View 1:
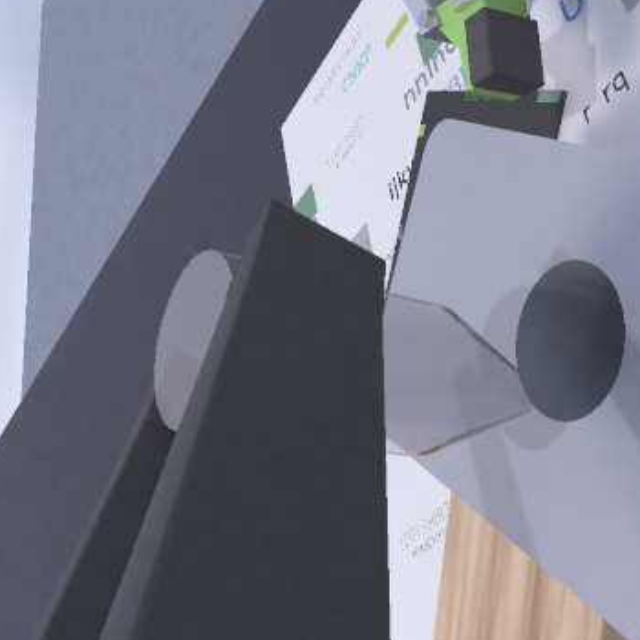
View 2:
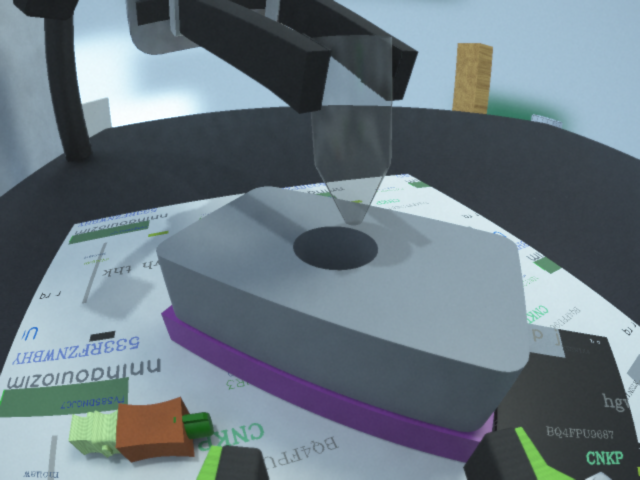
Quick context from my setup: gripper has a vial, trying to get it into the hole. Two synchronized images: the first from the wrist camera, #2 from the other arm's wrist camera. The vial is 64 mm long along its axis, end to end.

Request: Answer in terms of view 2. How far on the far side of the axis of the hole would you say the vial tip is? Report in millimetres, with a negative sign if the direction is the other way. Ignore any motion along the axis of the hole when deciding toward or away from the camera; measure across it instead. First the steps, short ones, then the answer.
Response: View 2: tip at (353, 220), hole at (335, 245)
View 1: tip at (524, 396), hole at (566, 339)
Let g be the gap along the axis, d the offset away from view 2's camera, and s the offset to the right in view 2
s ≈ 5.8 mm
In view 2 it looks 9.4 mm out along the axis: 0.86 g + 0.51 d - 0.02 s = 9.4
In view 1 it looks 11.3 mm across the axis (down is positive): 0.99 d + 0.14 s = 11.3
Solving: g = 4.8 mm, d = 10.6 mm
So: 10.6
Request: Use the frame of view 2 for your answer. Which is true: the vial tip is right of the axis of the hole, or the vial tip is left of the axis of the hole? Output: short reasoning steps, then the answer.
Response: Tip at (353, 220), hole at (335, 245)
Gap along the axis ≈ 4.8 mm
Pushed straight in, it lands at (352, 232)
Its miss has a component of 16.1 px right
Scale that way ≈ 2.77 px/mm
Offset = 16.1 / 2.77 = 5.8 mm
So: right
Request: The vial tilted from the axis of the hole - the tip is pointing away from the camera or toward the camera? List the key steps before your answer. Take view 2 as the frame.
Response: If it were straight, the vial would be seen about 64° from end-on
It's seen about 60° from end-on
Its rear end leans 64 - 60 = 4° toward the camera, so its tip points away from the camera
So: away
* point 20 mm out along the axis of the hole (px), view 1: (478, 328)
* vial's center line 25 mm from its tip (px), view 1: (414, 377)
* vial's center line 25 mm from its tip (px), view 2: (352, 156)
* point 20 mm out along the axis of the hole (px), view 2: (337, 191)
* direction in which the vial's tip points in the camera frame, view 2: [0.06, 0.84, 0.54]
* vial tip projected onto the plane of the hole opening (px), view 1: (544, 398)
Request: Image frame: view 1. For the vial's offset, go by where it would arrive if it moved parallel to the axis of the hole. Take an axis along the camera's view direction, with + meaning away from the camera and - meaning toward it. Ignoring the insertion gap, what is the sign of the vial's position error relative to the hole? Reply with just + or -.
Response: +
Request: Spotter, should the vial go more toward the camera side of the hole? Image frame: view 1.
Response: Yes
